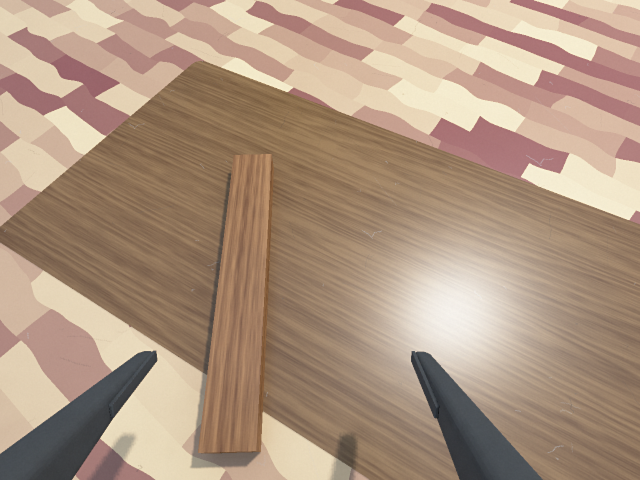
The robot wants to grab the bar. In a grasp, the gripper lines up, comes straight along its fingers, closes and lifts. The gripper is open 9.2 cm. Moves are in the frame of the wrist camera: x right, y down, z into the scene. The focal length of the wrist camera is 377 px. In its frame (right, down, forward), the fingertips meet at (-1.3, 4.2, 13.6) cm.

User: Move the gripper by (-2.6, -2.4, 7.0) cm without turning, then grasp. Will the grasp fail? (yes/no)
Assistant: no

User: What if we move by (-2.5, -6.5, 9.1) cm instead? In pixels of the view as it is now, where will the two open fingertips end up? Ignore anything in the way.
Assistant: (180, 202) and (332, 202)
